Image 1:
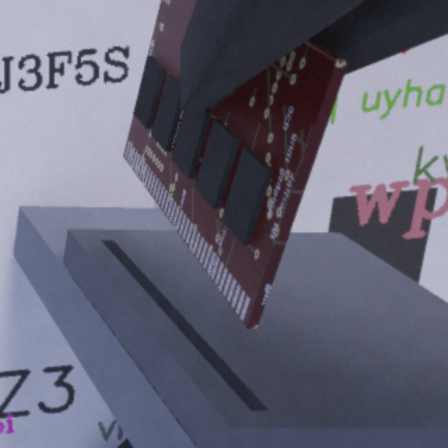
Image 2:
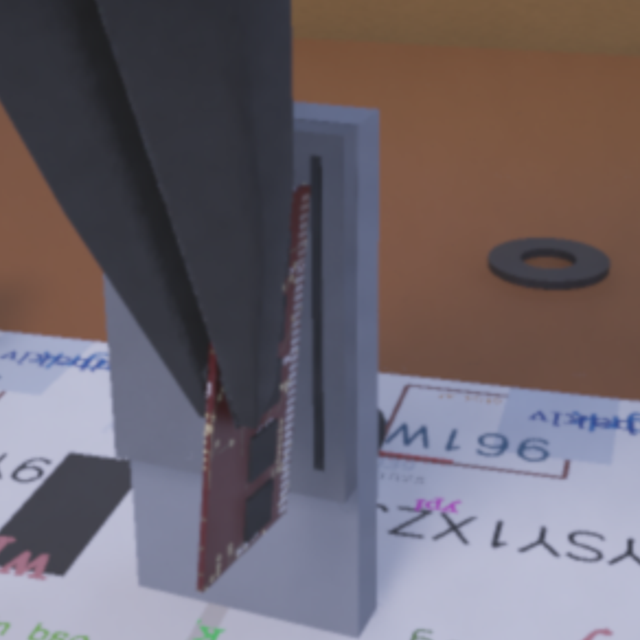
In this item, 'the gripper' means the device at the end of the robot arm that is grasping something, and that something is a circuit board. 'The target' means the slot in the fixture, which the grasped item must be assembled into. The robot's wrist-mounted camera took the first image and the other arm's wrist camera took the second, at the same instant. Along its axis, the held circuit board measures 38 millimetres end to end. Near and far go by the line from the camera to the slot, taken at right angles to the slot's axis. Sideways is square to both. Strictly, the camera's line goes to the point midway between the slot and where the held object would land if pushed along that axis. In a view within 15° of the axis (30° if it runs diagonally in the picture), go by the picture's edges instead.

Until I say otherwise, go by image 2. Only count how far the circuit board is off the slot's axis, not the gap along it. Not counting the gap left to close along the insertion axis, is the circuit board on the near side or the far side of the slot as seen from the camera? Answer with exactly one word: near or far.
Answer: far

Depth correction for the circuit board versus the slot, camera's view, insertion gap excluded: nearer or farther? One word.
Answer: nearer
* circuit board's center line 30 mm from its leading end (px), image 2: (229, 402)
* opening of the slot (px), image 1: (169, 309)
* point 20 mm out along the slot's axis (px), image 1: (191, 202)
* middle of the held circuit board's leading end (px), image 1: (177, 228)
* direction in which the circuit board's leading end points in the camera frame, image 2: [0.41, -0.21, 0.89]
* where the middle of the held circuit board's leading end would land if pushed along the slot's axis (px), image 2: (320, 327)

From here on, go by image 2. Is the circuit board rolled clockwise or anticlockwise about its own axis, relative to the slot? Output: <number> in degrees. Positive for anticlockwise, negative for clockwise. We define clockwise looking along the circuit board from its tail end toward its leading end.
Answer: -3
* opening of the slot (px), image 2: (317, 319)
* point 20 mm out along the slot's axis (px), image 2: (282, 354)
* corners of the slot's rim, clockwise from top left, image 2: (309, 157), (321, 158), (324, 469), (313, 467)

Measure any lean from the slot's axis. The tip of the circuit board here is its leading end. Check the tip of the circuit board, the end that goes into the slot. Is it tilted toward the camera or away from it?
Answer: Away from it

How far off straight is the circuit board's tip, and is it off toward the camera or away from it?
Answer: 2°, away from the camera
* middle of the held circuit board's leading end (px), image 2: (294, 353)
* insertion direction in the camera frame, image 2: [0.36, -0.29, 0.88]
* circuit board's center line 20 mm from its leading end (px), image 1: (209, 115)
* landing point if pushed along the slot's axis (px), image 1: (162, 305)
